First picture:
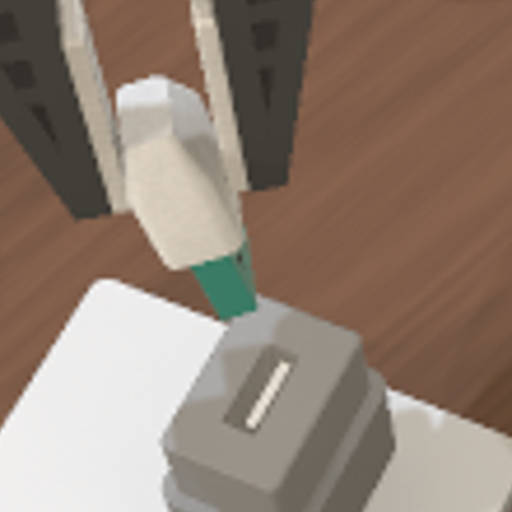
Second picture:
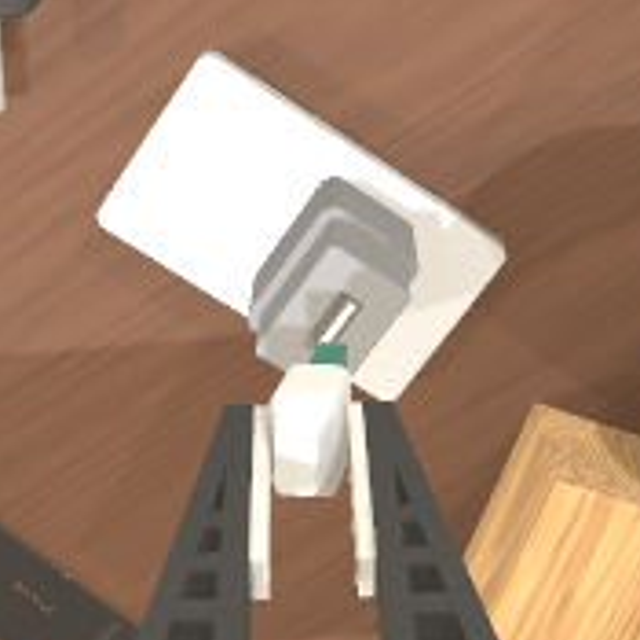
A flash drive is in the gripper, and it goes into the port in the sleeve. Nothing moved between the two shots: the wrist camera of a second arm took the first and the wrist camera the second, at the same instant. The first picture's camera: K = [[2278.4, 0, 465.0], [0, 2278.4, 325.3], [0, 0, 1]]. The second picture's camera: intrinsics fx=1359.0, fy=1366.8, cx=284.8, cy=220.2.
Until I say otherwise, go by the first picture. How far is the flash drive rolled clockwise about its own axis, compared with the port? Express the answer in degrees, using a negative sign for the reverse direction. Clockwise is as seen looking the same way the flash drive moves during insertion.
-36
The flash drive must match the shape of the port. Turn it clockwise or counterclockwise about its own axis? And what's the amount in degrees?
clockwise, 36 degrees
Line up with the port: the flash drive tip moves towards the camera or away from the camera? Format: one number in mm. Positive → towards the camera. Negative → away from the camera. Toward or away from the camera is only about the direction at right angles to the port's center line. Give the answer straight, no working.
+1.8
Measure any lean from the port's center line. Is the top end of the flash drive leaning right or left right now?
Left
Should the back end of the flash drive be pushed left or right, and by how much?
Right, 9°
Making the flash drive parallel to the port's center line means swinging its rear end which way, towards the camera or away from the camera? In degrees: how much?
towards, 7 degrees
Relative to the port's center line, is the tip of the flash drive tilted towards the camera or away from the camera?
towards
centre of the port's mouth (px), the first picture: (261, 388)
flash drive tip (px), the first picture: (234, 275)
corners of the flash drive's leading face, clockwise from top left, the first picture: (210, 241), (247, 230), (259, 311), (221, 322)
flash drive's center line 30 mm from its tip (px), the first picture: (144, 112)
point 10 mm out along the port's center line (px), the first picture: (250, 348)
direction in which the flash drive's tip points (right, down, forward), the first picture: [0.23, 0.55, 0.80]
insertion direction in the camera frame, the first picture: [0.05, 0.50, 0.87]
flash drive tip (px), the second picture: (333, 380)
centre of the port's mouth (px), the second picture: (332, 325)
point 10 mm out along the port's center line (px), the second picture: (332, 351)
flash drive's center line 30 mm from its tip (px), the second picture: (295, 464)
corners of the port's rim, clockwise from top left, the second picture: (341, 289), (364, 304), (323, 359), (300, 345)
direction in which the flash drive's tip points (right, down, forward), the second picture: [0.20, -0.25, 0.95]
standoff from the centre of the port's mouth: 23.6 mm
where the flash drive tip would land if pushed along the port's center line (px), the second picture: (334, 314)
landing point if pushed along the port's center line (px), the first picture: (261, 374)
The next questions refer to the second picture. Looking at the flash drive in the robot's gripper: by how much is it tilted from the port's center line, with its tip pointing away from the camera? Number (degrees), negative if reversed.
+6
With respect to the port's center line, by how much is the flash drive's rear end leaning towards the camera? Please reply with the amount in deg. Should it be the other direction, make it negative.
+6
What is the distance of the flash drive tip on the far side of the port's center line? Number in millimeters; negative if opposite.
-1.9
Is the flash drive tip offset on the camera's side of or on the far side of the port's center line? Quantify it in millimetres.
camera's side, 1.9 mm
